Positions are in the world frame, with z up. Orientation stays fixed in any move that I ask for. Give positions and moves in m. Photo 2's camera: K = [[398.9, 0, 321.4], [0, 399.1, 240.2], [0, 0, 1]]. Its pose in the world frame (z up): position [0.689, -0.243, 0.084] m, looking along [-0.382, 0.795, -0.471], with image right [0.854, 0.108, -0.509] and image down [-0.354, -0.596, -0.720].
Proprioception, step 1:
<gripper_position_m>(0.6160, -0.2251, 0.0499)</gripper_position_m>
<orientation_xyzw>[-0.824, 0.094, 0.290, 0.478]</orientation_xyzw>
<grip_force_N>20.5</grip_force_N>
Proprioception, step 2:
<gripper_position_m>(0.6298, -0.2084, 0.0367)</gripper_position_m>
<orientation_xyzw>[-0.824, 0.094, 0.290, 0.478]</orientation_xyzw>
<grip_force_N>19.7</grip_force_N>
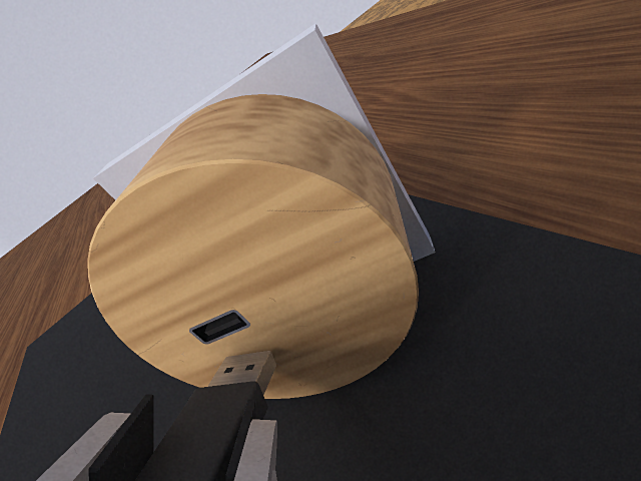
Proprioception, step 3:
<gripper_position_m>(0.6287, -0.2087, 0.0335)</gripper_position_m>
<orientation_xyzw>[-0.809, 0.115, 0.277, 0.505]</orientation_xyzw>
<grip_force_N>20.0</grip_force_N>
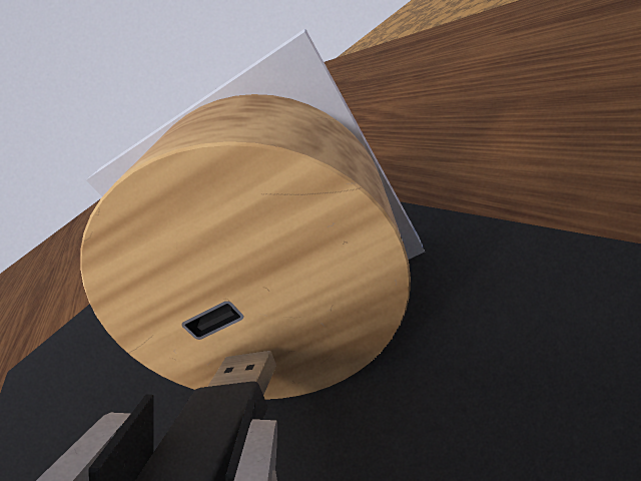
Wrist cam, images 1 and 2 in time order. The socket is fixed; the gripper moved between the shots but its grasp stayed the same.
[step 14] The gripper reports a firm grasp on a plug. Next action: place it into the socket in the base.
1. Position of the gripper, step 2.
(0.6298, -0.2084, 0.0367)
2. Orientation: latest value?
[-0.809, 0.115, 0.277, 0.505]
